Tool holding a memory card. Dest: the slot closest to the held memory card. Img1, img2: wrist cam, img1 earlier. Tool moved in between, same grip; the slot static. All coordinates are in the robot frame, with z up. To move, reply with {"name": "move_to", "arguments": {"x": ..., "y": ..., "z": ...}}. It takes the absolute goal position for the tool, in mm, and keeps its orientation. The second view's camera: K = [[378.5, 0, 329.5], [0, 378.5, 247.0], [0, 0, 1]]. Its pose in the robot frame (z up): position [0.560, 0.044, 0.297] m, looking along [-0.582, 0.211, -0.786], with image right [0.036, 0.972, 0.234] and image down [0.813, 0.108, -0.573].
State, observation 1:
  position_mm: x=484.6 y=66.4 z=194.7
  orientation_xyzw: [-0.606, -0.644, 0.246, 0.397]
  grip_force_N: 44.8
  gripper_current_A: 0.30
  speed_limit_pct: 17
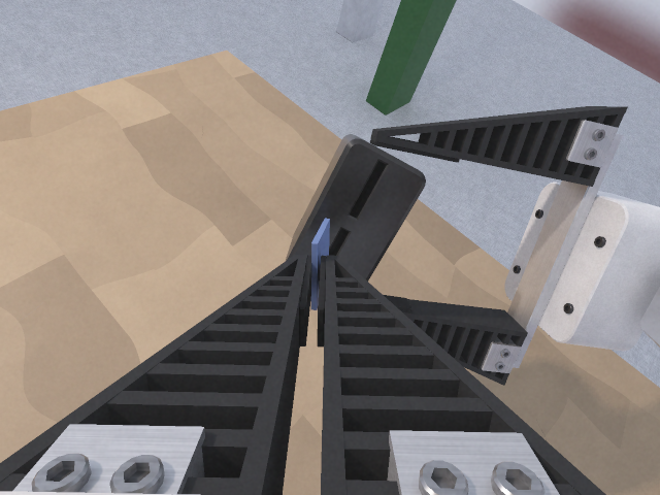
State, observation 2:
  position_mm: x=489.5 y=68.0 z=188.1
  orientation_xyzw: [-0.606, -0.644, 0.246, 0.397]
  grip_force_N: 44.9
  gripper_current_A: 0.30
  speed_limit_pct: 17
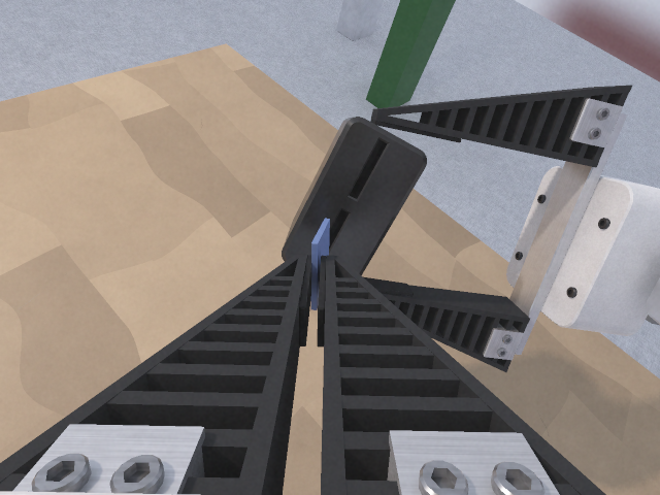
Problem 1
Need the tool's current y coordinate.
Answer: 68.0 mm
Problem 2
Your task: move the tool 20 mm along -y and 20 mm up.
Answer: {"name": "move_to", "arguments": {"x": 489.5, "y": 48.0, "z": 208.1}}
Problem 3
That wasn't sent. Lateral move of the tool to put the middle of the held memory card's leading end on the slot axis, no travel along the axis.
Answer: {"name": "move_to", "arguments": {"x": 489.2, "y": 69.9, "z": 189.0}}
